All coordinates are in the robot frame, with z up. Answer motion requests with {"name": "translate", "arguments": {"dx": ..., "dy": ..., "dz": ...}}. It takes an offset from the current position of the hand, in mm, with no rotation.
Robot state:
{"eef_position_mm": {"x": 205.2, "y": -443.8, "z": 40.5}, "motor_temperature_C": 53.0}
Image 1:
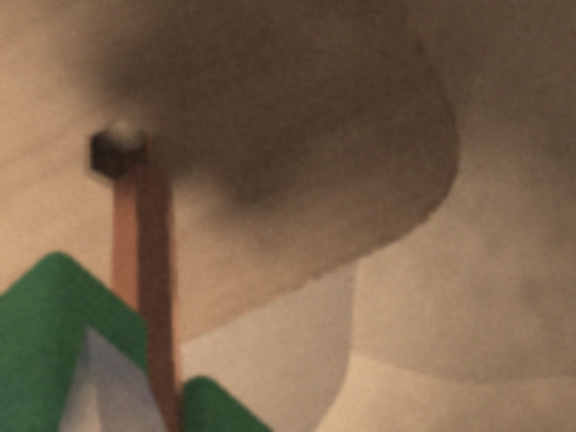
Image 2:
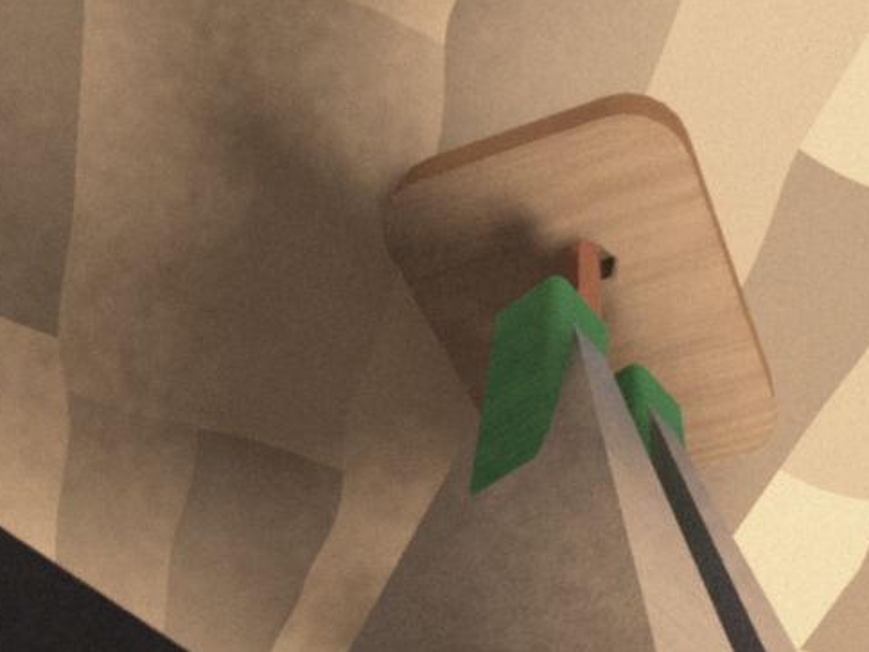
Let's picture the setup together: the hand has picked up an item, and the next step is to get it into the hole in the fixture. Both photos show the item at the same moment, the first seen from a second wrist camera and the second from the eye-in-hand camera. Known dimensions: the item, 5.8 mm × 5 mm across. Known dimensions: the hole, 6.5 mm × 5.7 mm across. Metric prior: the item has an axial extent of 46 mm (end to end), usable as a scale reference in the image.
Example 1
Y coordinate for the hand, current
-443.8

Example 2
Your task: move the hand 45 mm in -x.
{"name": "translate", "arguments": {"dx": -45.0, "dy": 0.0, "dz": 0.0}}
